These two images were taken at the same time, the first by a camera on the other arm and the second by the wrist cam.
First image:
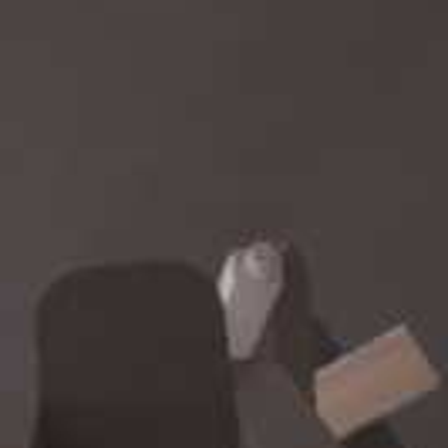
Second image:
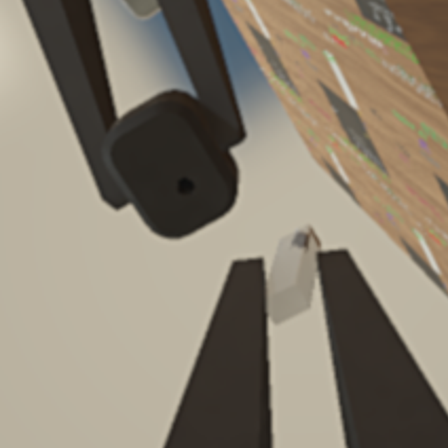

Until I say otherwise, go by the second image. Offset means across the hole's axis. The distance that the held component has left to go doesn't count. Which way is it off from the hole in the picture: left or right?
Right
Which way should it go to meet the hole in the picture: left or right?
Left
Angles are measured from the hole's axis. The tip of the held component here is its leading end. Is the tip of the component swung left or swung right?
It's swung right.
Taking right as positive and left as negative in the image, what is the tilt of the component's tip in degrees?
8°
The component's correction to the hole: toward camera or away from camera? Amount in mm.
Toward camera, 7 mm.
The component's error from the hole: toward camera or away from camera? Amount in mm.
Away from camera, 7 mm.
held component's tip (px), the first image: [262, 252]
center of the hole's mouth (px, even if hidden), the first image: [150, 384]
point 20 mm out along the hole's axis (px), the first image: [154, 423]
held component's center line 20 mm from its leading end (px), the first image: [240, 309]
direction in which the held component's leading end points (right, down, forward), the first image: [0.12, -0.39, -0.91]
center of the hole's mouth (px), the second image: [185, 186]
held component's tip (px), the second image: [302, 234]
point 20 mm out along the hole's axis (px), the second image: [177, 216]
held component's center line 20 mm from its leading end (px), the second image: [293, 272]
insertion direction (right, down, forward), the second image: [-0.05, -0.33, 0.94]
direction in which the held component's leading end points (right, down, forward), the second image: [0.09, -0.34, 0.93]
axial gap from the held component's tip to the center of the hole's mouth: 7 mm
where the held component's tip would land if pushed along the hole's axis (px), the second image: [301, 223]
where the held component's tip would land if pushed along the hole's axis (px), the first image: [265, 232]
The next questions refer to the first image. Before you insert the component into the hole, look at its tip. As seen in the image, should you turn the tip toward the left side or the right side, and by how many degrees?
The left side, 7 degrees
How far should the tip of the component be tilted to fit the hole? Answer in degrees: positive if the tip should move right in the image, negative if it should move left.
-7°
